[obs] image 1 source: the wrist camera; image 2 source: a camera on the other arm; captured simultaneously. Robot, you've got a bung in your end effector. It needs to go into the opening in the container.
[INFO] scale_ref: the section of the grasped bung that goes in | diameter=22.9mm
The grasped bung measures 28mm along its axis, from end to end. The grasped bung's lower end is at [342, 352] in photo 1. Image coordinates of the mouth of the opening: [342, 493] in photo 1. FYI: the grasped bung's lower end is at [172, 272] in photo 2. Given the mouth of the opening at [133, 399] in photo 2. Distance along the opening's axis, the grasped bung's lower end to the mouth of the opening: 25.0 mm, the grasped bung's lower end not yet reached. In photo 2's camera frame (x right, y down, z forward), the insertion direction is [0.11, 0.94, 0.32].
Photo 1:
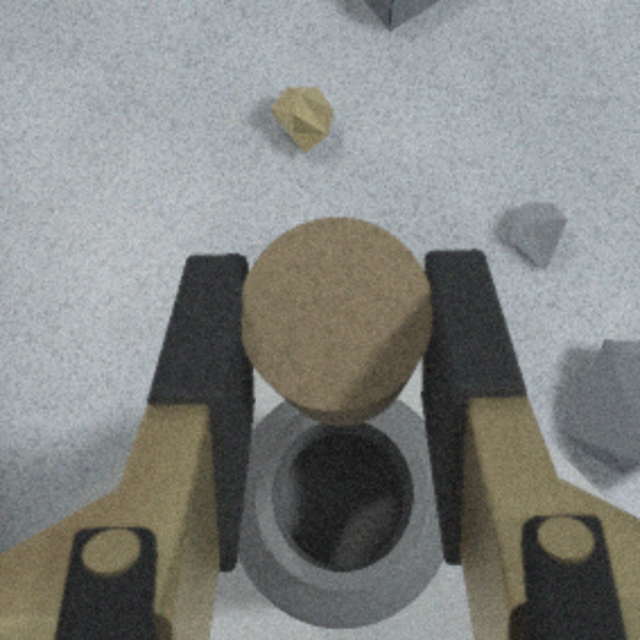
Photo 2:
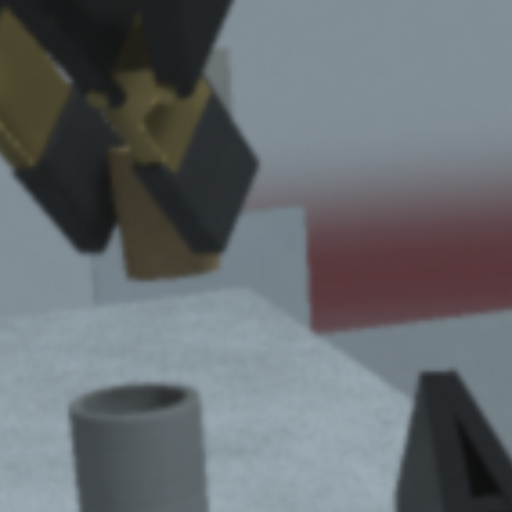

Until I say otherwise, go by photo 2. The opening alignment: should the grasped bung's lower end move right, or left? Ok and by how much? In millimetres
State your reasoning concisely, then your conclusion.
Leading end at [172, 272], opening at [133, 399]
Gap along the axis ≈ 25.0 mm
Pushed straight in, it lands at [181, 378]
Its miss has a component of 48.9 px right
Scale that way ≈ 4.38 px/mm
Offset = 48.9 / 4.38 = 11.2 mm
Final answer: 11.2 mm left
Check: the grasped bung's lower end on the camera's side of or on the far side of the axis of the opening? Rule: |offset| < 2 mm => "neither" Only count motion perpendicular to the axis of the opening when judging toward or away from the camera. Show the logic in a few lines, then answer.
Leading end at [172, 272], opening at [133, 399]
Gap along the axis ≈ 25.0 mm
Pushed straight in, it lands at [181, 378]
Its miss has a component of 16.4 px away from the camera
Scale that way ≈ 1.07 px/mm
Offset = 16.4 / 1.07 = 15.3 mm
Final answer: far side
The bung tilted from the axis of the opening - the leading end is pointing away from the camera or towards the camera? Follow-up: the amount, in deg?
2° towards
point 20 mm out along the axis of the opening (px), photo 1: [343, 488]
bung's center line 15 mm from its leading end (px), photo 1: [339, 332]
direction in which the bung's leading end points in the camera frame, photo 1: [0.01, 0.42, 0.91]
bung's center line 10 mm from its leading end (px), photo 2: [168, 228]
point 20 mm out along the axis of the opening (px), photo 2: [125, 311]
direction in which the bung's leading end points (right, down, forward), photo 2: [0.12, 0.95, 0.29]
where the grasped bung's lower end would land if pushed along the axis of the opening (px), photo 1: [341, 376]
